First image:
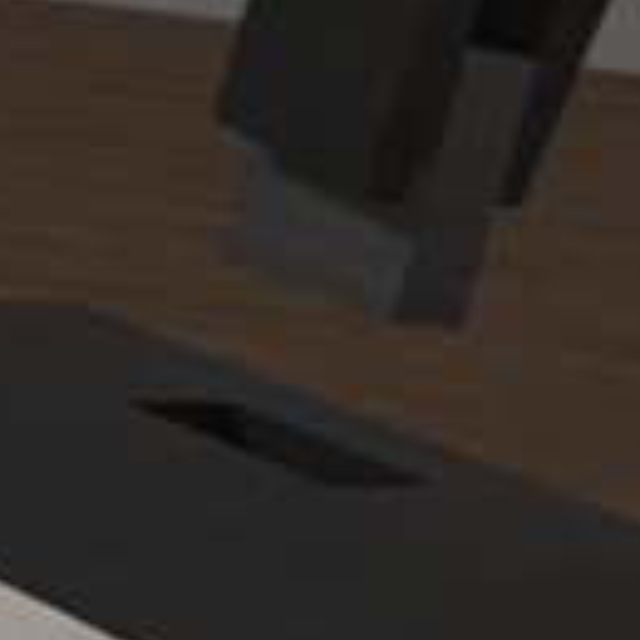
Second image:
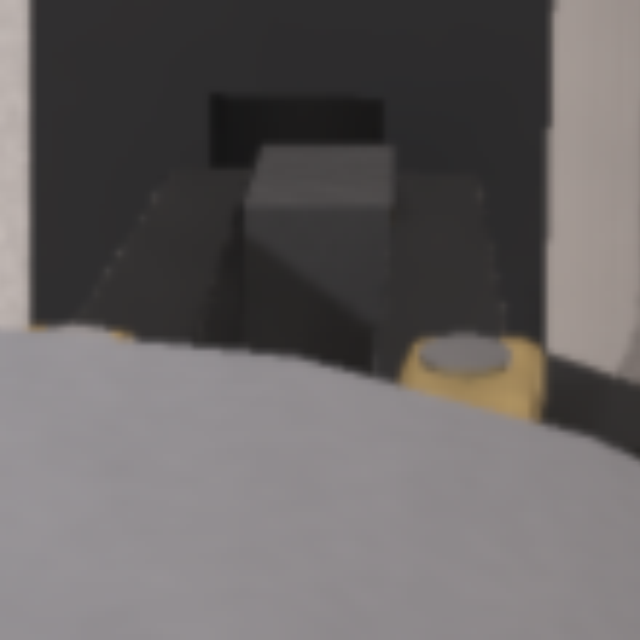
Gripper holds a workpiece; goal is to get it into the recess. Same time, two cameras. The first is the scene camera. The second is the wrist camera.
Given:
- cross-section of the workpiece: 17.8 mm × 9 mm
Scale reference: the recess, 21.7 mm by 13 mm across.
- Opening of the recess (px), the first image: (279, 443)
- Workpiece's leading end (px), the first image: (338, 292)
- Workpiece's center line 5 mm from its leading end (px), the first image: (355, 231)
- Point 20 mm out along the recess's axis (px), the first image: (340, 197)
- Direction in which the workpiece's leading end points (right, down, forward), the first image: [-0.22, 0.95, 0.22]
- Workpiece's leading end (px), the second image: (326, 270)
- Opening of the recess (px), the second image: (295, 239)
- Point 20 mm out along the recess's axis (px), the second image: (270, 300)
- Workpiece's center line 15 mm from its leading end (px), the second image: (319, 321)
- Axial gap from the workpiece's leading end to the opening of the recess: 12.3 mm
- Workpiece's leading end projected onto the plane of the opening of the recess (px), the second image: (338, 235)
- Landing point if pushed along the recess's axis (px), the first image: (301, 440)

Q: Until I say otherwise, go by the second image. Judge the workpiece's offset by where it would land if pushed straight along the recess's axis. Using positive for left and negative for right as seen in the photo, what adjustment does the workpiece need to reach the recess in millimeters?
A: +3.2 mm

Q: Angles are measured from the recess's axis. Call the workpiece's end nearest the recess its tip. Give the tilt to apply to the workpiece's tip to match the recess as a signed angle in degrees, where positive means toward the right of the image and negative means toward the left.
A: +2°

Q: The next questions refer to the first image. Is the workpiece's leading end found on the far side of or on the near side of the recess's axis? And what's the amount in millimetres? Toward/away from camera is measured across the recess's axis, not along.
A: 2.8 mm to the far side

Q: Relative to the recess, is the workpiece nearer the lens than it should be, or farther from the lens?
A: Farther

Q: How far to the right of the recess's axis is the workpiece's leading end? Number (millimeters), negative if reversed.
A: +1.6

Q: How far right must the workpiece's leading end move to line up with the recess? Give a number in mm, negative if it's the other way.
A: -1.6
